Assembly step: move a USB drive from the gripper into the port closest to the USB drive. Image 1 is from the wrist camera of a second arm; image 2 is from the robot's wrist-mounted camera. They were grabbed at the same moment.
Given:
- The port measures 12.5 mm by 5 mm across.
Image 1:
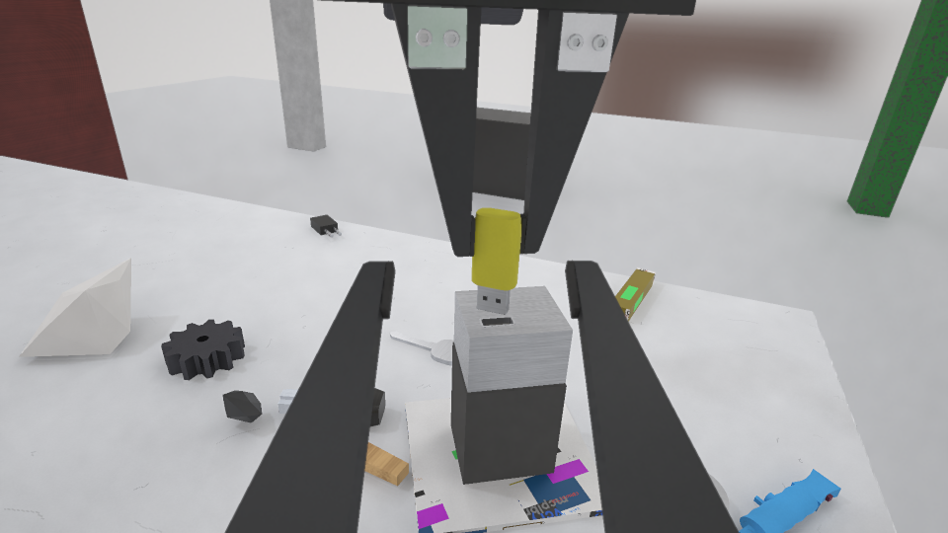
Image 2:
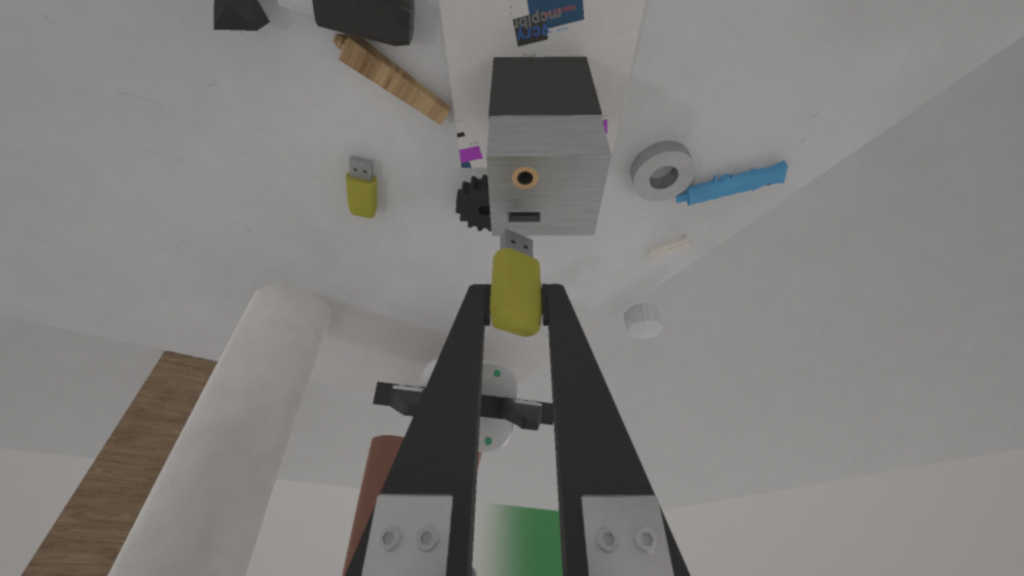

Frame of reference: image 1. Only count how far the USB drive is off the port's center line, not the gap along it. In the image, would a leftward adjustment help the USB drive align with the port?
No
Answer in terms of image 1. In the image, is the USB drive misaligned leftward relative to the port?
Yes
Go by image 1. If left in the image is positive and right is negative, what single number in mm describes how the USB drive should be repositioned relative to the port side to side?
-2.1 mm
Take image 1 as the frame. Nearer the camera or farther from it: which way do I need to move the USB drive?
Farther from it.
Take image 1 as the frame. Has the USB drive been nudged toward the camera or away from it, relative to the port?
Toward it
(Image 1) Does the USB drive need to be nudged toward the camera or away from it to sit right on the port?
Away from it
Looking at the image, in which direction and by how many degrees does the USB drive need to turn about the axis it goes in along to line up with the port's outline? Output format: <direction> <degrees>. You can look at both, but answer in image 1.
counterclockwise 30
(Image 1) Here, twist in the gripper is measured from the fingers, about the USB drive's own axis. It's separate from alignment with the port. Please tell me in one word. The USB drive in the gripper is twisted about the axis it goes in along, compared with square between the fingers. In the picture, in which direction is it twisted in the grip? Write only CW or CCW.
CW
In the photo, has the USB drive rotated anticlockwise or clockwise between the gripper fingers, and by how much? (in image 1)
It has rotated 30° clockwise between the fingers.
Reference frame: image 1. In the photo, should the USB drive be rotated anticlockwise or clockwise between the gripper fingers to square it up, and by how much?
It should be rotated 30° anticlockwise between the fingers.
